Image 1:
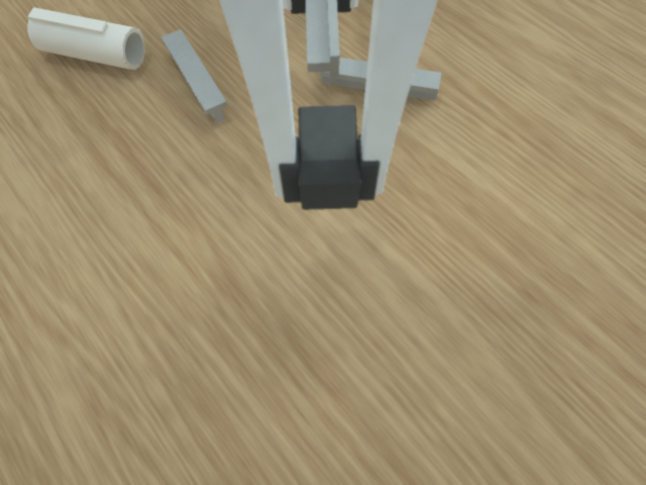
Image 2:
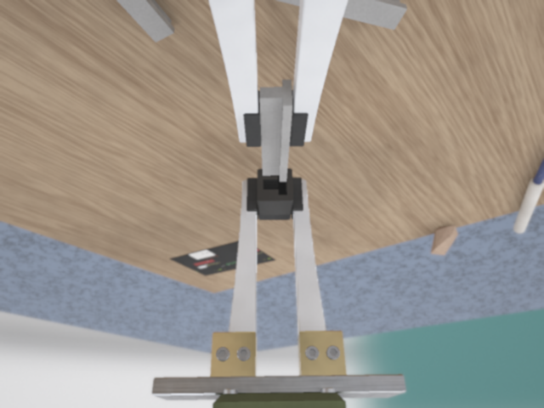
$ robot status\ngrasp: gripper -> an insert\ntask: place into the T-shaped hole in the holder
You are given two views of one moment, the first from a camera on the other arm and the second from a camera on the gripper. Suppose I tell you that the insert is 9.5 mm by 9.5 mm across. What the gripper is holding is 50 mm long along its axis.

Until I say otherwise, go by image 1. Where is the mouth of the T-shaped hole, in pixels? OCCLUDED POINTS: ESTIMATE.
(326, 122)
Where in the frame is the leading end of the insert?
(323, 67)
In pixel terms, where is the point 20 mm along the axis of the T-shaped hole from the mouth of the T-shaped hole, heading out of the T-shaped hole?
(324, 66)
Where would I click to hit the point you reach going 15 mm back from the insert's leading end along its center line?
(321, 27)
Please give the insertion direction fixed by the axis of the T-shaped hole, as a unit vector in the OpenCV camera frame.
[0.03, 0.94, -0.35]
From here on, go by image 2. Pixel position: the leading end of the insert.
(274, 170)
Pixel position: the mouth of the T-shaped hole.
(274, 184)
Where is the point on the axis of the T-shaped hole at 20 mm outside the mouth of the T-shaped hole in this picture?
(275, 162)
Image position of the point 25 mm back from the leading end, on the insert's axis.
(275, 138)
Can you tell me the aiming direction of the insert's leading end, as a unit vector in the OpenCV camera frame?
[0.00, 0.40, 0.92]
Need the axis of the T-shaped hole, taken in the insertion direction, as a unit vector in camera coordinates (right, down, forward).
[0.00, 0.40, 0.92]
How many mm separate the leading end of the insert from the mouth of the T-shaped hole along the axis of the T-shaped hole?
17.7 mm
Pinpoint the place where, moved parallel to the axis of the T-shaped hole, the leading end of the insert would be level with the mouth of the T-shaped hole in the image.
(273, 189)
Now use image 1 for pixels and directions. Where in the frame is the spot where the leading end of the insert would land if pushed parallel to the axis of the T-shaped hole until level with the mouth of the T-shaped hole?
(325, 117)
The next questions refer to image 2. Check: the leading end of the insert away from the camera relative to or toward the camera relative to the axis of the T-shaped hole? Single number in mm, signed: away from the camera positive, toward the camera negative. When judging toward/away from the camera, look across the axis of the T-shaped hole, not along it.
-2.4
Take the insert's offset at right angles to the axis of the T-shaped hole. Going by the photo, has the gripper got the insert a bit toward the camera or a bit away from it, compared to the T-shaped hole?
A bit toward the camera, 2.4 mm.
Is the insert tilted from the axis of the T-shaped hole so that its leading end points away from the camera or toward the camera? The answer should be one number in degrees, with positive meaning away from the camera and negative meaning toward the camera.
0
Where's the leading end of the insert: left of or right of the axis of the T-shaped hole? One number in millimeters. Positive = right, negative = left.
-0.4
